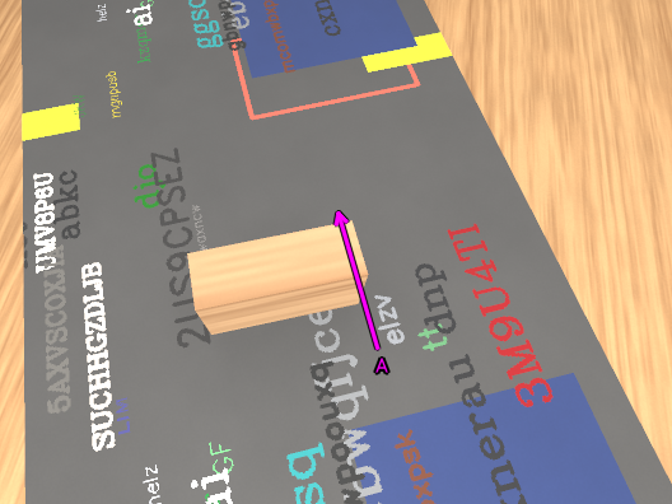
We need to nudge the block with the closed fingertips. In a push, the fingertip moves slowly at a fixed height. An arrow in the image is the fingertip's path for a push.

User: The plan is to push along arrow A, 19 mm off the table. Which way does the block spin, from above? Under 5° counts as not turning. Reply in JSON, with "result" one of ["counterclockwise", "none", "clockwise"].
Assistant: {"result": "counterclockwise"}

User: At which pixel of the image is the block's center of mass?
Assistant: (278, 280)

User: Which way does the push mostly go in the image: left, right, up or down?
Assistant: up

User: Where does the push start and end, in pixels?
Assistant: From (377, 348) to (338, 213)
